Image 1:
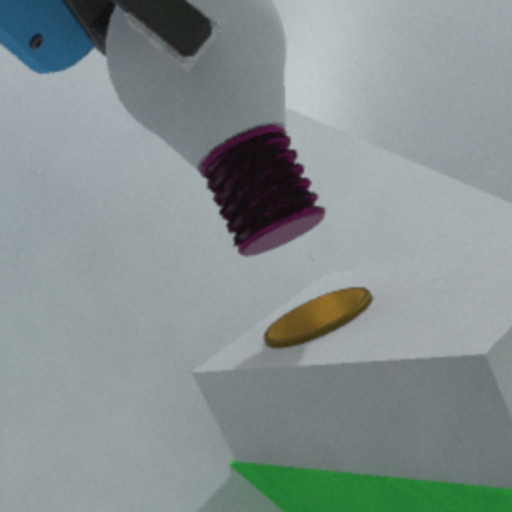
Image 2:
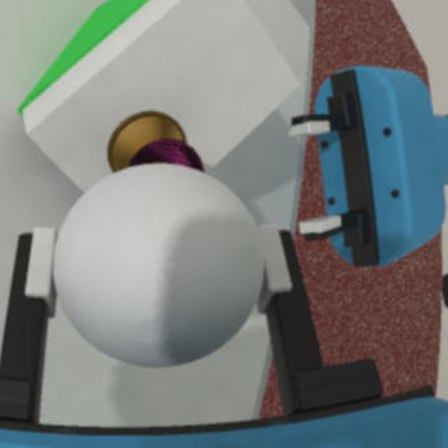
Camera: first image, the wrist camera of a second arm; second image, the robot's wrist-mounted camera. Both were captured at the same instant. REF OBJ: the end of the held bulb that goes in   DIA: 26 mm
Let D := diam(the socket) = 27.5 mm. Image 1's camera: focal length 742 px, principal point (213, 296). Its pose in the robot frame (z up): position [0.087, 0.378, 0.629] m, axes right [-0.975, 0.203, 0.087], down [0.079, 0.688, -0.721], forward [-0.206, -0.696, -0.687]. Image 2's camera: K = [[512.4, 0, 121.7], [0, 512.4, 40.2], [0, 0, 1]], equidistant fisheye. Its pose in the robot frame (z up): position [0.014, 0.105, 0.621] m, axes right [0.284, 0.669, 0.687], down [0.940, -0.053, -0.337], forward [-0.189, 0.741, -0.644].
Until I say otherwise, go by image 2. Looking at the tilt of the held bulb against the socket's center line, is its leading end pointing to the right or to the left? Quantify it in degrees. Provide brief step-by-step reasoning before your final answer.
Leading end at (166, 172)
50 mm back along its center line: (159, 252)
If it were straight, that would be at (228, 248)
The difference has a component of 65.7 px to the left
At about 3.84 px/mm, that's 65.7 / 3.84 = 17.1 mm
Its tail end leans asin(17.1 / 50) = 20° that way, so its leading end points to the right
=> 20° right
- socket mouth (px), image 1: (315, 313)
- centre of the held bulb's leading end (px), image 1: (283, 235)
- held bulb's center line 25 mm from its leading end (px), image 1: (243, 152)
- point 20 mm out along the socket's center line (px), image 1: (284, 246)
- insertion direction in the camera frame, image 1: [0.43, 0.88, 0.19]
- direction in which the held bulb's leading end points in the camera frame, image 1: [0.41, 0.90, -0.16]
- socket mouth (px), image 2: (148, 151)
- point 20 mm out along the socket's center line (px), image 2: (165, 172)
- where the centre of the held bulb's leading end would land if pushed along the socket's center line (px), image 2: (147, 149)
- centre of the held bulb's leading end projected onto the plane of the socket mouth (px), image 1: (318, 311)

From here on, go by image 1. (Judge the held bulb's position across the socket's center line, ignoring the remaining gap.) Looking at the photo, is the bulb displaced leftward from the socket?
No
